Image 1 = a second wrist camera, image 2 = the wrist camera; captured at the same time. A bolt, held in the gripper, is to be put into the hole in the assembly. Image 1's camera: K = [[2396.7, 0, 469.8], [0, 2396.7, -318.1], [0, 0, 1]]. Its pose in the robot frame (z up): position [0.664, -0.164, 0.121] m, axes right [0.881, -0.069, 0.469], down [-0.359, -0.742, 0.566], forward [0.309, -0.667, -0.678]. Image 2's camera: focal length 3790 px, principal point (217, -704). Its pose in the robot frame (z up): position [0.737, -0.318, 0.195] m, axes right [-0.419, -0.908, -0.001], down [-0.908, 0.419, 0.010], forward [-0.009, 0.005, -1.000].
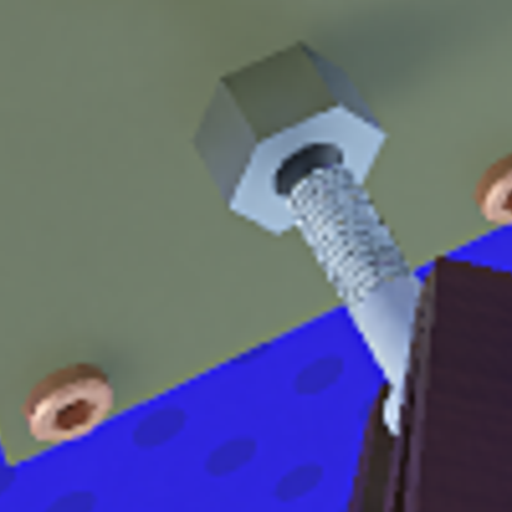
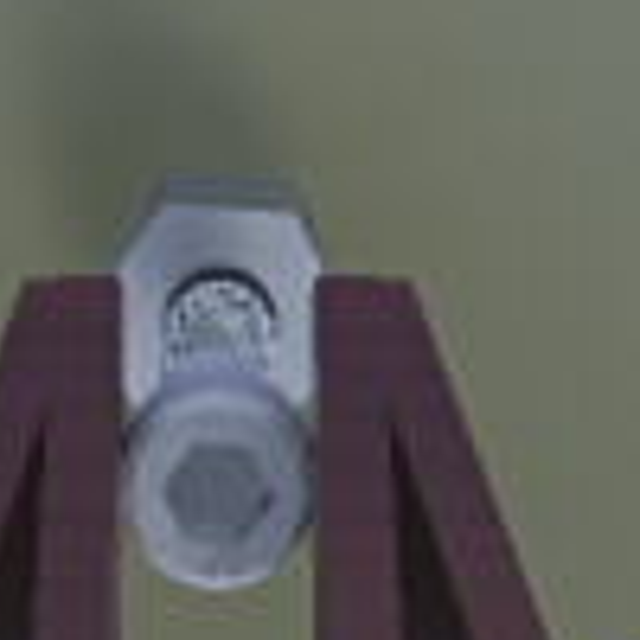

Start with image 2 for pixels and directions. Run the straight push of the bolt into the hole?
Yes. It's lined up and straight, so slide it straight in.
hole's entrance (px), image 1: (308, 170)
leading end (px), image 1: (320, 190)
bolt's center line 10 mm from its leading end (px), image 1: (385, 299)
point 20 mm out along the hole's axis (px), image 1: (442, 393)
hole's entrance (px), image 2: (220, 322)
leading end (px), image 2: (218, 334)
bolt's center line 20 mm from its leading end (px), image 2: (217, 479)
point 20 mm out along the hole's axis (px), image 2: (220, 462)
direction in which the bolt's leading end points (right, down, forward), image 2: [0.00, -0.01, 1.00]
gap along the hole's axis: 2.0 mm
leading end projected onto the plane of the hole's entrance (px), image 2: (218, 322)
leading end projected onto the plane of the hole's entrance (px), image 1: (308, 169)
